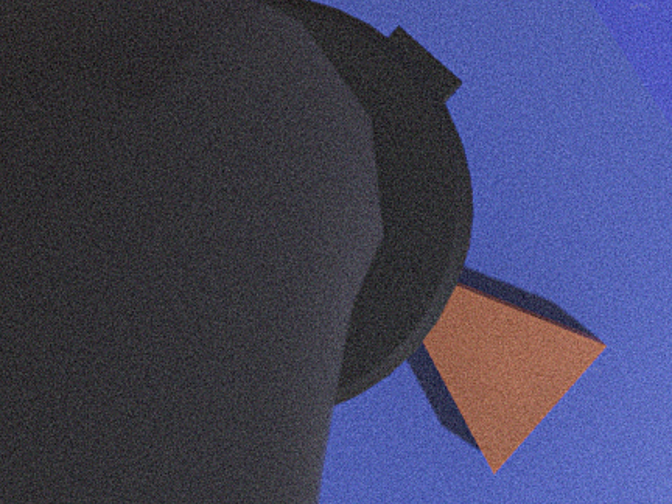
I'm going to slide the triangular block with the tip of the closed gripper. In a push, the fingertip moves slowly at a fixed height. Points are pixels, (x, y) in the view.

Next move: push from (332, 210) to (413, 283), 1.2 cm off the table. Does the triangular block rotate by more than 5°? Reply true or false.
false
